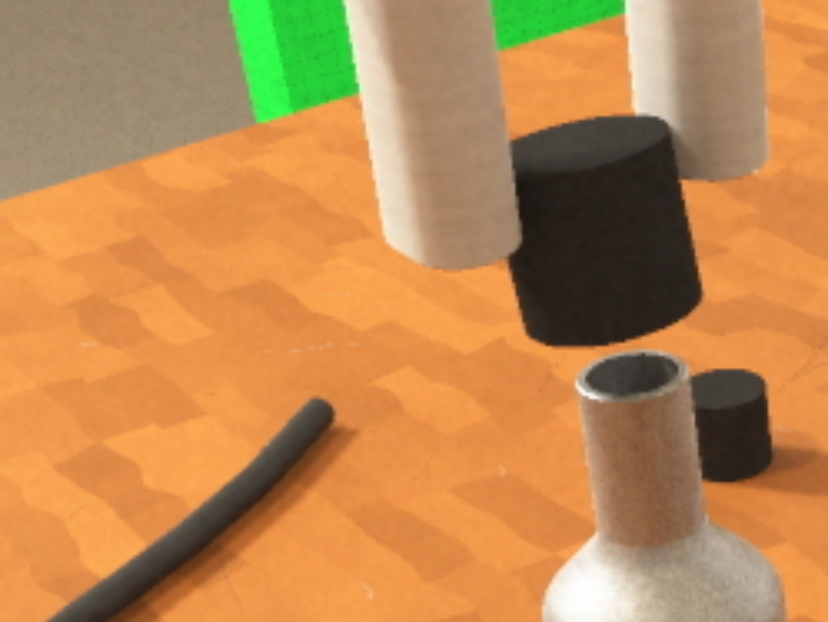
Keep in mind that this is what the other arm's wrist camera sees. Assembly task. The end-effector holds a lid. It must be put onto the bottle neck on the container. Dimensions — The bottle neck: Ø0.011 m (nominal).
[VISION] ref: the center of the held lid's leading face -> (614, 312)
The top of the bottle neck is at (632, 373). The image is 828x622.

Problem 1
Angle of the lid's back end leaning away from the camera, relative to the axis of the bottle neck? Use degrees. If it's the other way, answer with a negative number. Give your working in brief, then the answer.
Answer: Lower end at (614, 312)
10 mm back along its center line: (591, 210)
If it were straight, that would be at (600, 211)
The difference has a component of 3.1 px away from the camera
At about 4.0 px/mm, that's 3.1 / 4.0 = 0.8 mm
Its back end leans asin(0.8 / 10) = 5° that way, so its lower end points toward the camera
So: 5
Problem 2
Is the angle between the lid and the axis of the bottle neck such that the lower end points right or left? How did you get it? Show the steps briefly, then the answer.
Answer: Lower end at (614, 312)
10 mm back along its center line: (591, 210)
If it were straight, that would be at (600, 211)
The difference has a component of 9.5 px left
At about 10.92 px/mm, that's 9.5 / 10.92 = 0.9 mm
Its back end leans asin(0.9 / 10) = 5° that way, so its lower end points right
So: Right
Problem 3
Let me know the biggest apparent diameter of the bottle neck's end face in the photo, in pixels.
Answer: 114 px
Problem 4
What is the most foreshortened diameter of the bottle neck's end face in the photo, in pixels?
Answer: 49 px
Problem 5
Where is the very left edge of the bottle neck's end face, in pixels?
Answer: (575, 381)
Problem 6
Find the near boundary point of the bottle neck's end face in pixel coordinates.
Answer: (635, 398)
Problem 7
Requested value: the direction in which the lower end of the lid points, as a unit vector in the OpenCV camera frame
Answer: [0.18, 0.84, 0.52]
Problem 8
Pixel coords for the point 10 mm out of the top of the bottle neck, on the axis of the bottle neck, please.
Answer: (618, 276)
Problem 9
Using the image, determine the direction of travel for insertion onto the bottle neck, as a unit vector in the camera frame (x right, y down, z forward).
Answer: [0.08, 0.81, 0.58]
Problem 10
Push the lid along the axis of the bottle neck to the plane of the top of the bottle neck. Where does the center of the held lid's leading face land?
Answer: (623, 374)
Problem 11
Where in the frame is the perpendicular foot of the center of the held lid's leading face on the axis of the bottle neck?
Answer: (623, 312)
